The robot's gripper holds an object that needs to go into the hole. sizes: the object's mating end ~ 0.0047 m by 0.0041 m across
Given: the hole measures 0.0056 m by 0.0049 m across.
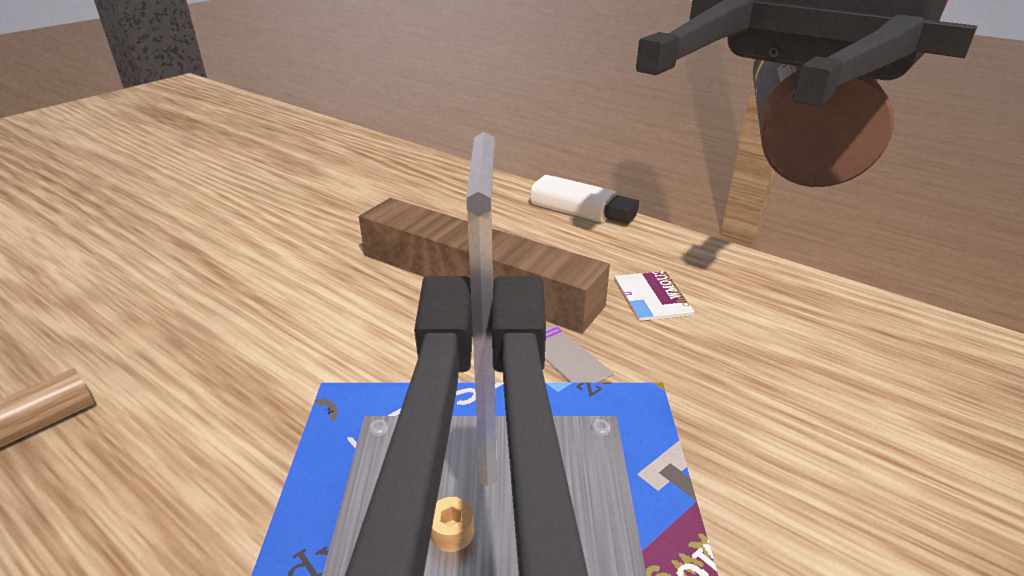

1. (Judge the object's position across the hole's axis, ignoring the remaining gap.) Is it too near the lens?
No

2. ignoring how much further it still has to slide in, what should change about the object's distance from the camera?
make it closer

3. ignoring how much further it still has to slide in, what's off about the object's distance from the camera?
it's too far

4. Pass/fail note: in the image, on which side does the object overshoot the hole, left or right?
Right
